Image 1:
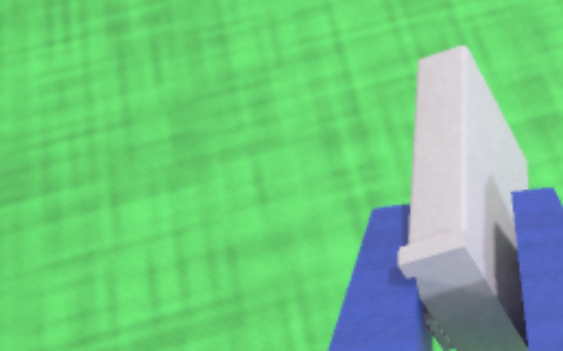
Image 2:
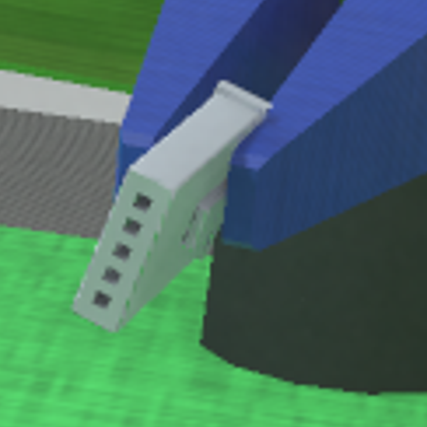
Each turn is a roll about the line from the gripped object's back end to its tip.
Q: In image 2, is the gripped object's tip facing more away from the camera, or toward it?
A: Toward

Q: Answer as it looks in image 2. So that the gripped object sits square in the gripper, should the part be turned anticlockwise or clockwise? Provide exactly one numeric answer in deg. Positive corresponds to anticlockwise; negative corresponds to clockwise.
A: +16.4

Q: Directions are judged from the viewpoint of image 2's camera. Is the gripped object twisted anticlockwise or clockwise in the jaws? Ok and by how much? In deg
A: 16.4° clockwise

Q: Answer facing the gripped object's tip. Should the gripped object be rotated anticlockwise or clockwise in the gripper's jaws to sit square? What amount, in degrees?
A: 16.4° anticlockwise
